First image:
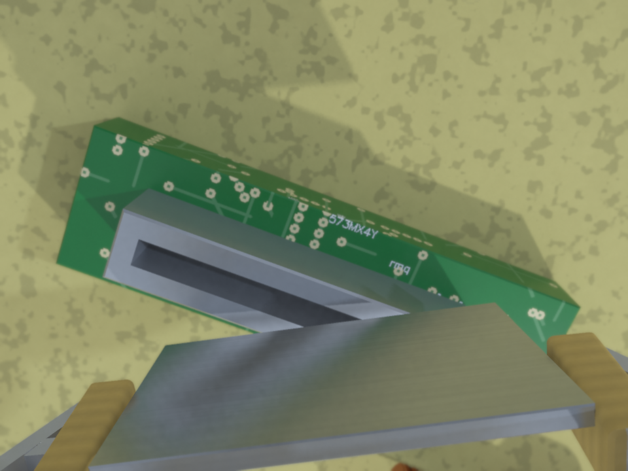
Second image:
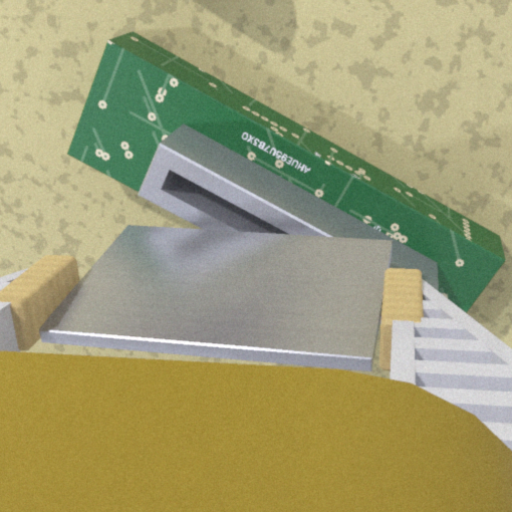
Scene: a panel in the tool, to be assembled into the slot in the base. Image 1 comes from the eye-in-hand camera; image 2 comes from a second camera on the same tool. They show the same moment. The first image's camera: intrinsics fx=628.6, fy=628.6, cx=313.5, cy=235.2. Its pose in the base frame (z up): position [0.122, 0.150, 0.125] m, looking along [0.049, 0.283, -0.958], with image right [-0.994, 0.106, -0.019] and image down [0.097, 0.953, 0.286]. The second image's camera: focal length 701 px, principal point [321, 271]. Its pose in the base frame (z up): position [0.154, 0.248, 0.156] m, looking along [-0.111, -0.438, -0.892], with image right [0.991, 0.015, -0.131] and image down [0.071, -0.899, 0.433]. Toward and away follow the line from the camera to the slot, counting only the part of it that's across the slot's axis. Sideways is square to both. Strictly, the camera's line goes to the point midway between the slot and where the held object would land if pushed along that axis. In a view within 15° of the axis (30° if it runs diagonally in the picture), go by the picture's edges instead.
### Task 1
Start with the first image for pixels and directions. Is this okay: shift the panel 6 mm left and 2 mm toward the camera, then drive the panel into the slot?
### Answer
Not yet. Tilt the panel's tail end 6° away from the camera, pivoting on its leading end. Twist it 28° clockwise, as seen from its tail end. Then make that move, and guide it straight in.
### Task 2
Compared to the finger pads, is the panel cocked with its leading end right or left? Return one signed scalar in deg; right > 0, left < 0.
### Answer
-3
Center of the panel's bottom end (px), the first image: [330, 331]
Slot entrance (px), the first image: [294, 309]
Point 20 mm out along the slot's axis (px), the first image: [287, 369]
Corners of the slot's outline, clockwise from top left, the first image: [138, 239], [454, 352], [442, 376], [130, 265]
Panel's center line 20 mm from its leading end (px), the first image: [335, 383]
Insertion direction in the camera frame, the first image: [0.02, -0.29, 0.96]
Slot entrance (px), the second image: [288, 245]
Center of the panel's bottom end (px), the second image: [256, 237]
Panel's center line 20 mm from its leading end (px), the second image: [228, 293]
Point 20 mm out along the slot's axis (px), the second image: [268, 291]
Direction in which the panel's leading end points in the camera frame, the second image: [0.17, -0.52, 0.84]
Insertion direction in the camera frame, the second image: [0.13, -0.43, 0.89]
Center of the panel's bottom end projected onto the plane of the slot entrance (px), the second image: [260, 231]
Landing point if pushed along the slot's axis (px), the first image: [330, 322]
